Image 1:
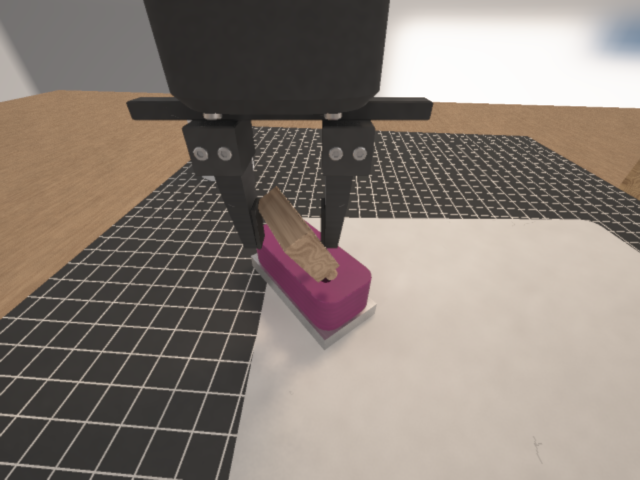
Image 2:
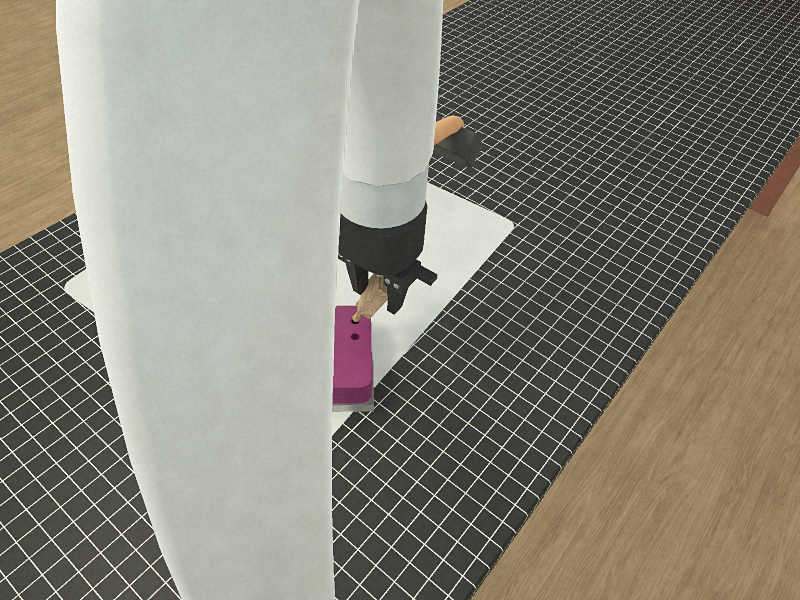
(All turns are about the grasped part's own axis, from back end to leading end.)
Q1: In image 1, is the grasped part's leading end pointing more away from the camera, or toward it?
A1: away
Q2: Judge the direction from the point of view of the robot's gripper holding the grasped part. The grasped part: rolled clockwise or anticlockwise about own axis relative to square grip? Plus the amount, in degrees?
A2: 32° anticlockwise
